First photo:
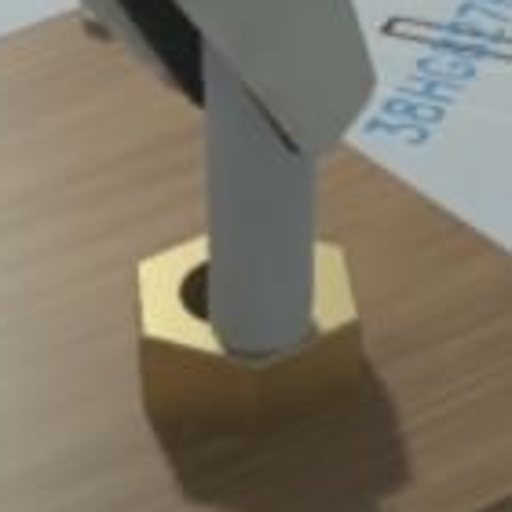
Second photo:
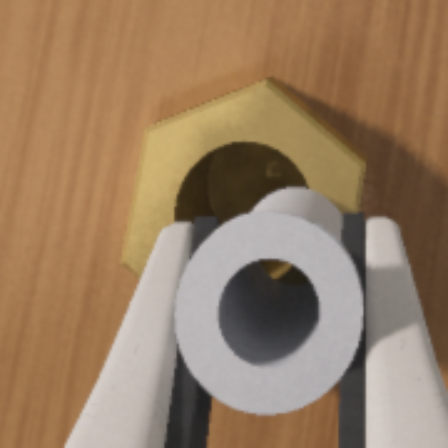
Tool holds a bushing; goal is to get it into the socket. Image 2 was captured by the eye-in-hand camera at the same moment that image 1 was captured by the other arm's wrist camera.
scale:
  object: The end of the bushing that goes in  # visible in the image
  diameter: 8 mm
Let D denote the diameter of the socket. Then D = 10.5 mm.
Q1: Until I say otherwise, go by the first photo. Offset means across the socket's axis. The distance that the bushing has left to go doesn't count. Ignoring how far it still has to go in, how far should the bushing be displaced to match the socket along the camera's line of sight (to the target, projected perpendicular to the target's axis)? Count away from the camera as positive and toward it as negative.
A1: +4.2 mm

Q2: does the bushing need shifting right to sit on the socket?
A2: no

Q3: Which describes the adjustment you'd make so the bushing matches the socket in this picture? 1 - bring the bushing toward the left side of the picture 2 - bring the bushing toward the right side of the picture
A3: 1

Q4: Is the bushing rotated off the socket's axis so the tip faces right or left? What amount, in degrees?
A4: 0°
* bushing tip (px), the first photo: (260, 320)
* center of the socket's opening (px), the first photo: (244, 289)
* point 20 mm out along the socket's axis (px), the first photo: (243, 63)
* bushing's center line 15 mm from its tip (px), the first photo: (261, 152)
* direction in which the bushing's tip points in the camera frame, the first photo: [0.13, 0.72, 0.68]
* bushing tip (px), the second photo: (295, 243)
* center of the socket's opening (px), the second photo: (243, 214)
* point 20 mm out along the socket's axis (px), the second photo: (221, 245)
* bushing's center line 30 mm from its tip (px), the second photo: (272, 303)
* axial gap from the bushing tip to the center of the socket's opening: 0.1 mm
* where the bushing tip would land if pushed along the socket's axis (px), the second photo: (295, 243)
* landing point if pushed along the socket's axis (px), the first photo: (260, 321)

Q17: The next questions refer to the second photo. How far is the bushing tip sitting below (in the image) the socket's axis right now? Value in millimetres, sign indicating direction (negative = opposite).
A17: 2.1

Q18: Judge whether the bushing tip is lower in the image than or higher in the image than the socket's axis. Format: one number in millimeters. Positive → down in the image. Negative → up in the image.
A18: 2.1
